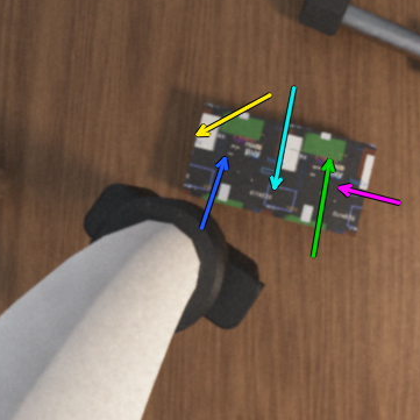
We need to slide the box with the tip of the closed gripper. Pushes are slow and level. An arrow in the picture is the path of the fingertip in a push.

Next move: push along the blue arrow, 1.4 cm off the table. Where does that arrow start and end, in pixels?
From (201, 228) to (224, 158)

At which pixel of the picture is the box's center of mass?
(278, 171)

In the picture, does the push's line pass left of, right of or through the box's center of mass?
Left of it

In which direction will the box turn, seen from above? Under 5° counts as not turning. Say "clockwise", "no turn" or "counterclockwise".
clockwise
